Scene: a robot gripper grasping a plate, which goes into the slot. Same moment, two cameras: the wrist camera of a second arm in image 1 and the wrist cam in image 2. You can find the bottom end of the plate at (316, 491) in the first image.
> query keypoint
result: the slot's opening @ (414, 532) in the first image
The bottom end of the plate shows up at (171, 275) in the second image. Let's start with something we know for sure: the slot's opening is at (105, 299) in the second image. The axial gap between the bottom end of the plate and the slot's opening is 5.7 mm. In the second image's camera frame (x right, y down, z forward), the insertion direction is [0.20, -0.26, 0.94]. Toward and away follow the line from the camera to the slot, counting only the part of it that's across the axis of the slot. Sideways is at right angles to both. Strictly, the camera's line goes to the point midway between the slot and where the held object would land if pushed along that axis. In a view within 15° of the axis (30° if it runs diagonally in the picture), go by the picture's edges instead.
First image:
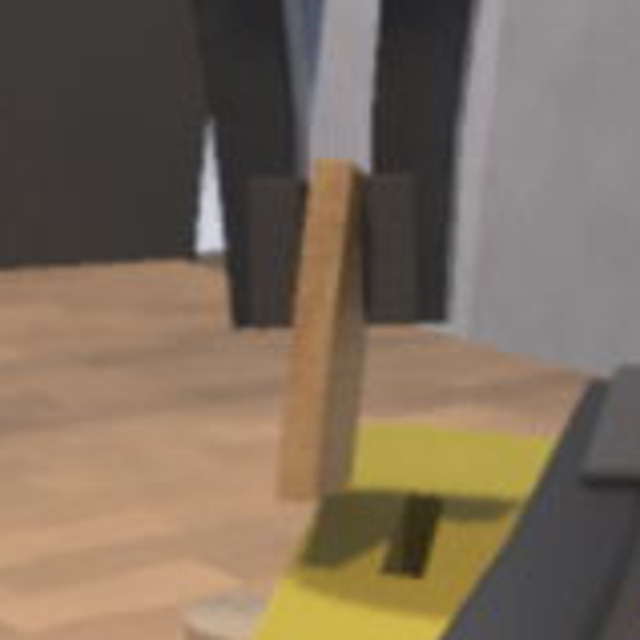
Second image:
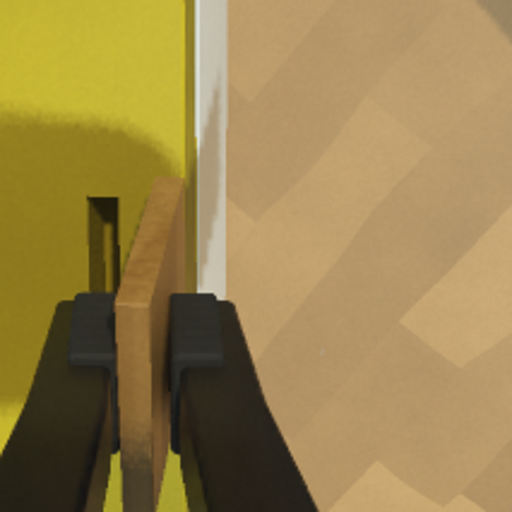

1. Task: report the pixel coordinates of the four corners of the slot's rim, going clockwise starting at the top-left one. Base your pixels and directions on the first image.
(407, 491), (446, 496), (423, 579), (378, 574)
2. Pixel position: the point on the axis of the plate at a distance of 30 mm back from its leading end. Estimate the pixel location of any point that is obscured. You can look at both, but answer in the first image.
(344, 235)
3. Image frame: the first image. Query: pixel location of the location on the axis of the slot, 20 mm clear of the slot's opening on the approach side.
(428, 371)
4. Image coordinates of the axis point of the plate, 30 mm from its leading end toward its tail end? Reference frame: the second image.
(143, 386)
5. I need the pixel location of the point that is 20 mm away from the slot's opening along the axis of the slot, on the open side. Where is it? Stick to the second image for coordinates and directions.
(81, 344)
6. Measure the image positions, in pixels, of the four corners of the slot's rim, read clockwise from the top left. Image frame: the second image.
(87, 196), (118, 197), (122, 398), (92, 396)
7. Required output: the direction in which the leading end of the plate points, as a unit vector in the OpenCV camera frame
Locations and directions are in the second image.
[0.20, -0.45, 0.87]
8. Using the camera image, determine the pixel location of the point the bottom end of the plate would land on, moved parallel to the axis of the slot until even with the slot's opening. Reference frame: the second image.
(175, 264)
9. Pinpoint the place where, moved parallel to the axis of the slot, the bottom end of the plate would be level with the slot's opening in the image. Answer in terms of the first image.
(313, 537)
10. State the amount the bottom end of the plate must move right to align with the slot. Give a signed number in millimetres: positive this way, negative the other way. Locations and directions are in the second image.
-8
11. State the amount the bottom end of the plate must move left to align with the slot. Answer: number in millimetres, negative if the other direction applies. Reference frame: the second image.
8
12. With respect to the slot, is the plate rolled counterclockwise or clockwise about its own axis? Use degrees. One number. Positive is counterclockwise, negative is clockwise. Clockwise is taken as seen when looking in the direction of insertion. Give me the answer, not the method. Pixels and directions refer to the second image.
-1
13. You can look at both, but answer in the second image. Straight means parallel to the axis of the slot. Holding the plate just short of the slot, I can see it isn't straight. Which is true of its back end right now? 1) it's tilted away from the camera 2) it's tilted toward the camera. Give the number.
1
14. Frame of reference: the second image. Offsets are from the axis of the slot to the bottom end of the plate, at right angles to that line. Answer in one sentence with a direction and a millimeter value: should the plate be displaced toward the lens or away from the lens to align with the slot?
It should be displaced 11 mm away from the lens.
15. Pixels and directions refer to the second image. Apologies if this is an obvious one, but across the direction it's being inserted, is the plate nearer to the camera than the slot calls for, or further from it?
nearer
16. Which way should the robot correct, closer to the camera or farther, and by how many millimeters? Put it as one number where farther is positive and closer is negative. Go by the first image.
+5 mm
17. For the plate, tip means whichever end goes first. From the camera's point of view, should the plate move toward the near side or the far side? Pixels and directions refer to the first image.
Toward the far side.
